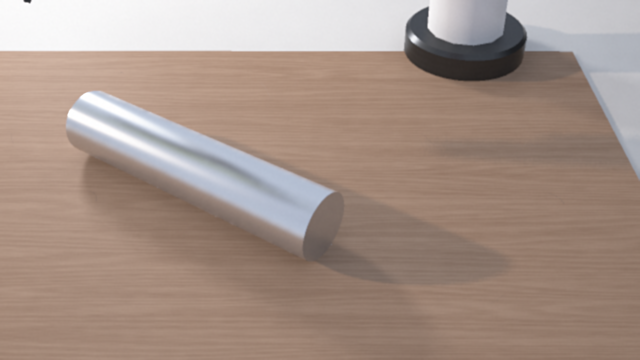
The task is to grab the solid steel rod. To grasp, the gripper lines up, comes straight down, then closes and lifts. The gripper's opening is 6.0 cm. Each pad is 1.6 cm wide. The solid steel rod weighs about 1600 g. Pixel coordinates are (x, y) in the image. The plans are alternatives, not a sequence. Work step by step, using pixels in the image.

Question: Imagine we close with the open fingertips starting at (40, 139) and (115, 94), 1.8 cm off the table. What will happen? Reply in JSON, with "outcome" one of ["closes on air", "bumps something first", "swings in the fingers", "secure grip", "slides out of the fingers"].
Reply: Way in: clear.
Between the pads: nothing. They close 0.4 cm to the side of it.
Answer: {"outcome": "closes on air"}

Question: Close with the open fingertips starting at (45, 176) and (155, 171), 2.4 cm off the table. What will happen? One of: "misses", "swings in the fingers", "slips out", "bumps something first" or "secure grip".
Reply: Way in: a finger hits the solid steel rod at (159, 145).
Answer: bumps something first
